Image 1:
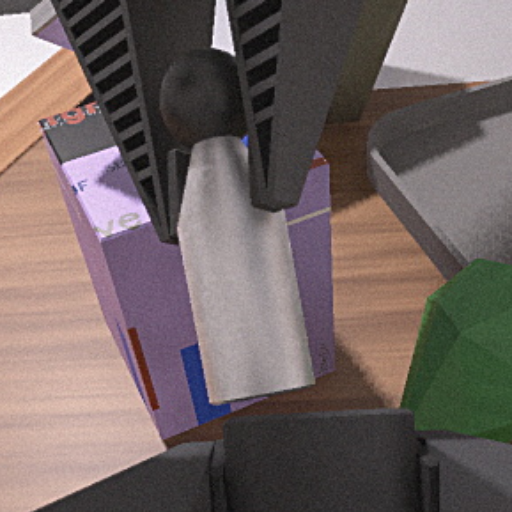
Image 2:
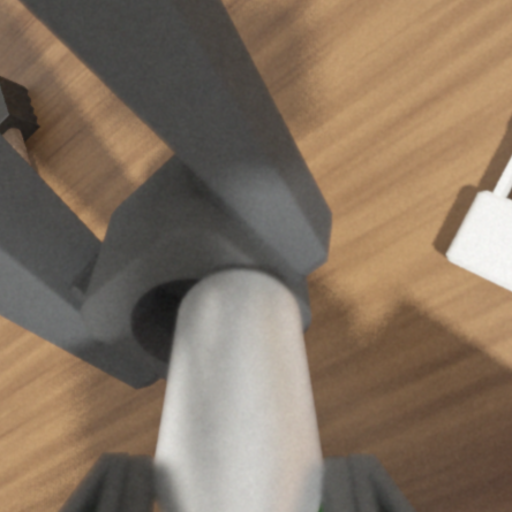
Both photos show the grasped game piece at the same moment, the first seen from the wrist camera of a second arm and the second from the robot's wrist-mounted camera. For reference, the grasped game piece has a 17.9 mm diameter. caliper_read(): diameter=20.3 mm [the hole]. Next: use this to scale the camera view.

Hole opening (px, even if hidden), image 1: [318, 417]
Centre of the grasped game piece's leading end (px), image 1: [262, 395]
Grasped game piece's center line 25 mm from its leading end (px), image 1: [235, 246]
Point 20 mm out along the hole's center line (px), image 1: [311, 298]
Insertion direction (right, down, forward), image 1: [0.05, 1.00, -0.06]
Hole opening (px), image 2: [194, 326]
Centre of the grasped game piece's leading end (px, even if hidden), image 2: [239, 321]
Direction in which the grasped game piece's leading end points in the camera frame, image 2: [-0.01, -0.45, 0.89]
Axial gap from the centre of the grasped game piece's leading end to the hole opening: 4.2 mm
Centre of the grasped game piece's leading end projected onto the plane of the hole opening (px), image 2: [239, 301]
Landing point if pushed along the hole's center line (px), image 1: [264, 421]
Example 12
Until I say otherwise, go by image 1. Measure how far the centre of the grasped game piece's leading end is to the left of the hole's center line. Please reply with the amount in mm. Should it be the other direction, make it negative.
9.0
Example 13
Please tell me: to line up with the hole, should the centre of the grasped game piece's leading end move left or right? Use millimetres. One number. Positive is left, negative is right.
-9.0
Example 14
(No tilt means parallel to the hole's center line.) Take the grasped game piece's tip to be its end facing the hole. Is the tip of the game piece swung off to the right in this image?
Yes.
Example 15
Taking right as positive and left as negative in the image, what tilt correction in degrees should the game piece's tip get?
-7.1°
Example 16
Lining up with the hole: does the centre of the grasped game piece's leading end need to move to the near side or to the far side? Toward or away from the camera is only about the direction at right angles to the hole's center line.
Near side
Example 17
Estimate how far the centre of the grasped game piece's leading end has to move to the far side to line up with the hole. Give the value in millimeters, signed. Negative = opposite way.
-0.8
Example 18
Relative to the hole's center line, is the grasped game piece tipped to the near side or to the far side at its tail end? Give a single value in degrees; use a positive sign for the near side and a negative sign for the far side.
7.1
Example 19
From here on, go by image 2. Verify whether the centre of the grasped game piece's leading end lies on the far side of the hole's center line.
No
